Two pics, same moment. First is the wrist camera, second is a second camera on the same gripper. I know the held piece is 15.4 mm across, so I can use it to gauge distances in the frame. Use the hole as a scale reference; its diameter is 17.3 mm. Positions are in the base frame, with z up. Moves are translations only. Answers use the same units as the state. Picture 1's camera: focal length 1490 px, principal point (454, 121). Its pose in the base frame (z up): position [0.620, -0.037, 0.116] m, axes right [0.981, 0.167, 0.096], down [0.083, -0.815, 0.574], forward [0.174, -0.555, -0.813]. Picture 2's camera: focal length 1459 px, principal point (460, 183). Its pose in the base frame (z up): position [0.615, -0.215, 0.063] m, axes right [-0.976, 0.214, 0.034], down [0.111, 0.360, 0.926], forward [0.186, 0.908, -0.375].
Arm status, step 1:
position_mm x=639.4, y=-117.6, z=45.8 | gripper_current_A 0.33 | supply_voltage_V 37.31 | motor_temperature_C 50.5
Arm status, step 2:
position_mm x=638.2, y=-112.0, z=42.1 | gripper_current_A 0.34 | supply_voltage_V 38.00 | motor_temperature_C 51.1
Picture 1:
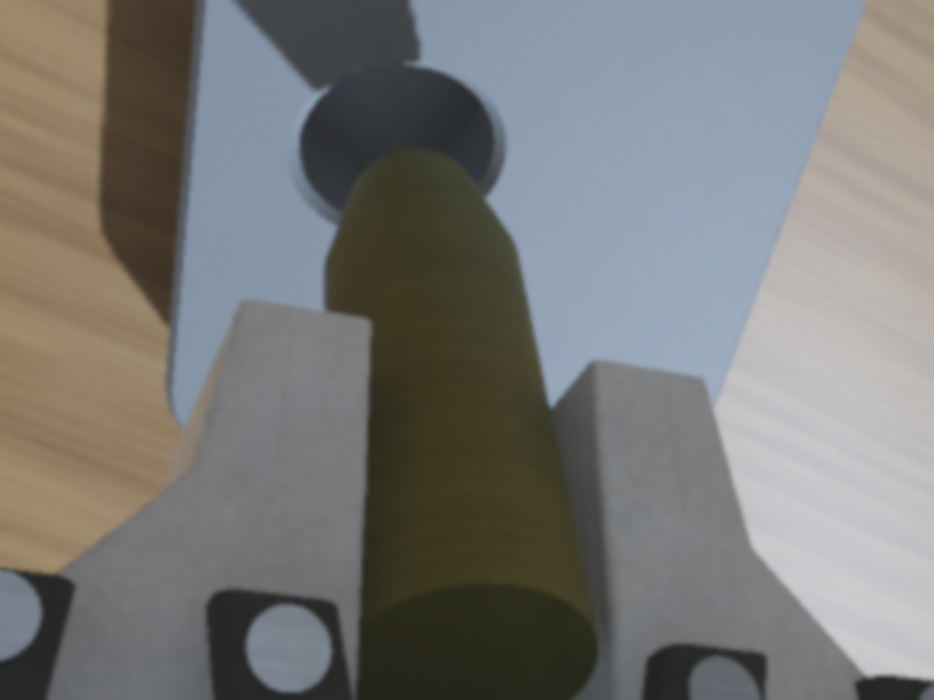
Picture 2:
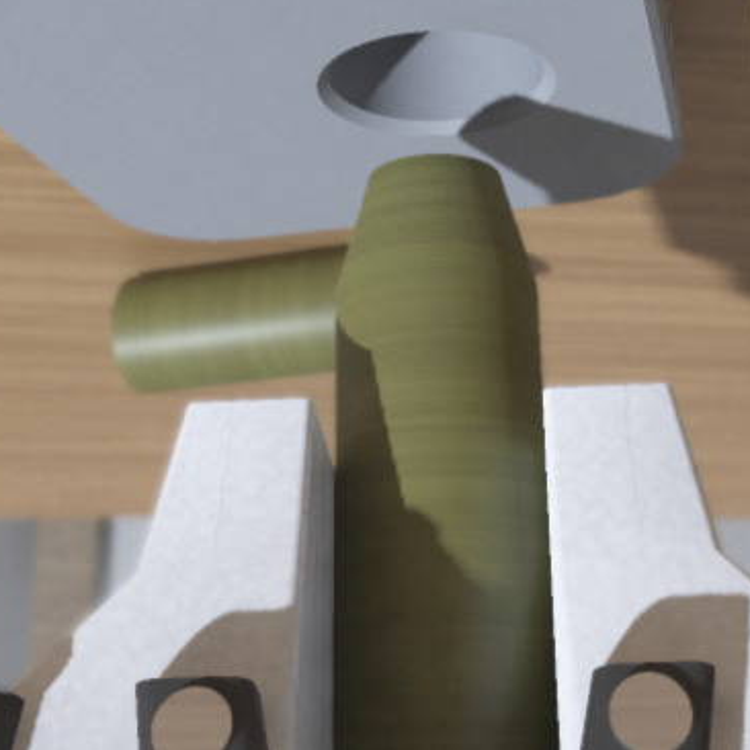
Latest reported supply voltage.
38.00 V
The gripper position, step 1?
x=639.4, y=-117.6, z=45.8
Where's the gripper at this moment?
x=638.2, y=-112.0, z=42.1
